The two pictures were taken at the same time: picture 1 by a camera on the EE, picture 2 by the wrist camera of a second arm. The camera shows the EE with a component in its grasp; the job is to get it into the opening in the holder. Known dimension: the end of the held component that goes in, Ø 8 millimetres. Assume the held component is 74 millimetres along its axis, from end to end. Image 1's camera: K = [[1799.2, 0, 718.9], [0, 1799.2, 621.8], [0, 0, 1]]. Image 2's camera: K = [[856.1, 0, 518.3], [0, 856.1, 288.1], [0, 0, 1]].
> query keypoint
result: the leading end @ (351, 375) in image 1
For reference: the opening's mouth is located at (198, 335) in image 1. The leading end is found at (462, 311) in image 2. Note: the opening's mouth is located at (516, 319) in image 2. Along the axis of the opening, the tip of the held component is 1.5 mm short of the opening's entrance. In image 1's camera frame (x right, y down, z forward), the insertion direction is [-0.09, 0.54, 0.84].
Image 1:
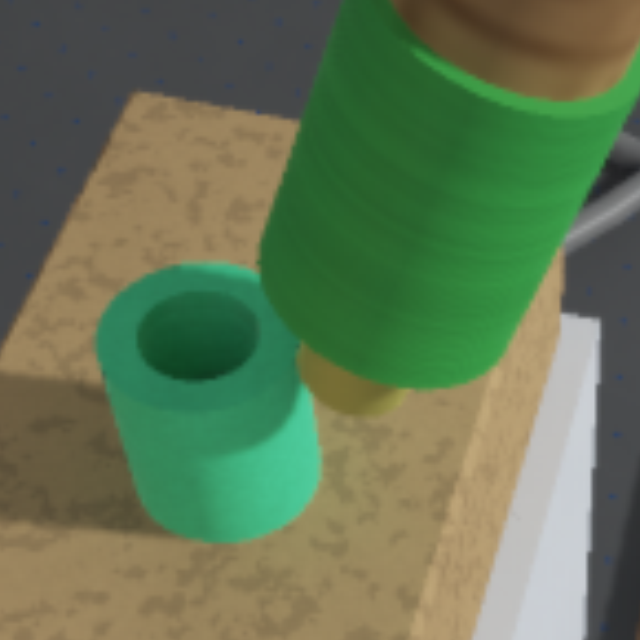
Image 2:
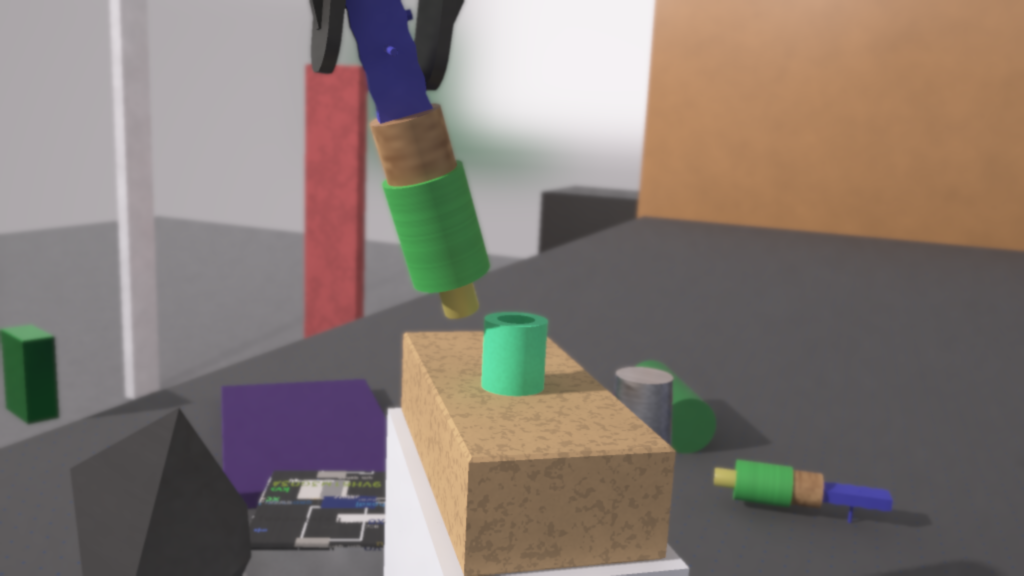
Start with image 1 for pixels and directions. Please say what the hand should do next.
Swing the component's top 20 degrees to the left, pivoting on its leading end. Move the component 10.0 mm to the left and 6.9 mm further from the camera. Then guide it straight in.

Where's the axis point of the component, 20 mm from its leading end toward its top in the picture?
(440, 167)

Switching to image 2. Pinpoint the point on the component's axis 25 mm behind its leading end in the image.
(432, 207)

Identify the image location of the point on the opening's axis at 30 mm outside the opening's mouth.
(523, 185)

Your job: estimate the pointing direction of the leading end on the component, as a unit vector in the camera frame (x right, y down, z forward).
[0.23, 0.89, 0.39]

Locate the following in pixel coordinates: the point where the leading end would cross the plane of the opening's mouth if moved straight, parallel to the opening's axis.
(462, 317)

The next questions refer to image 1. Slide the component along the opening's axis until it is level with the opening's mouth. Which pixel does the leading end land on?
(353, 389)

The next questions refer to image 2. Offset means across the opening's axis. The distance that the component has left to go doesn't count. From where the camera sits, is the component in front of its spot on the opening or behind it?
in front
